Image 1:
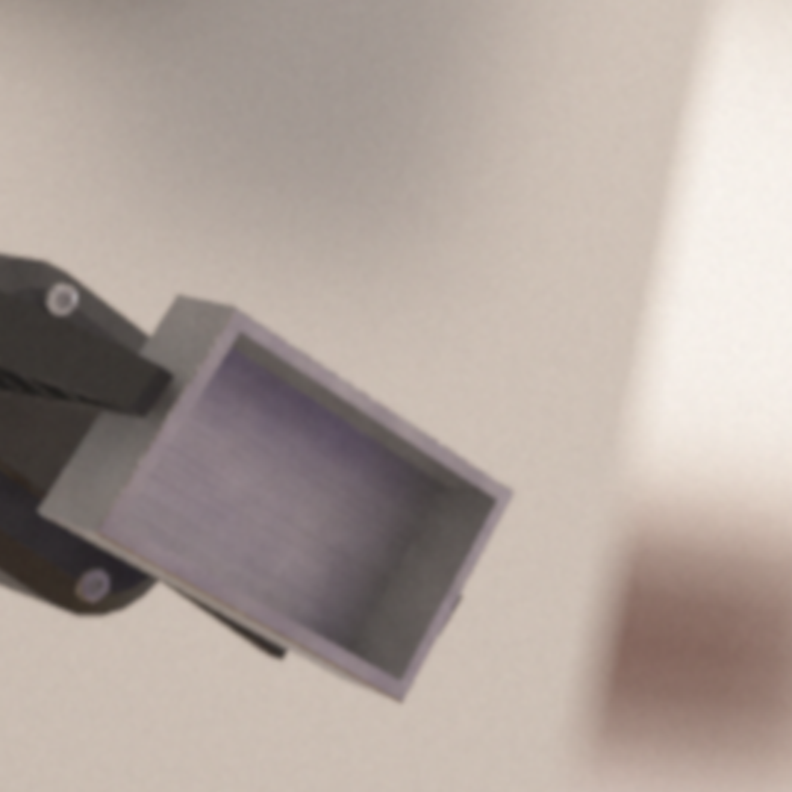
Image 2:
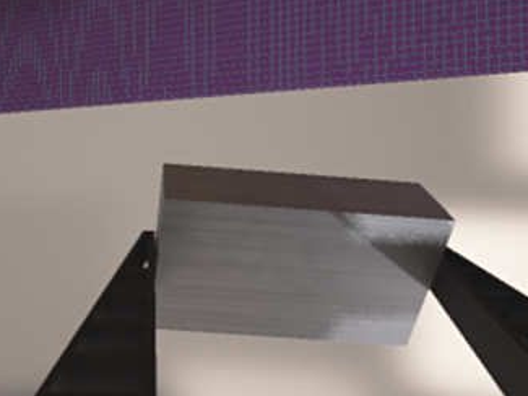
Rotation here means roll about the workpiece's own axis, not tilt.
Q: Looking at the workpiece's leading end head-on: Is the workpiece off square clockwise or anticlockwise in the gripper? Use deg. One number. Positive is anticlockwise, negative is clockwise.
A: 5
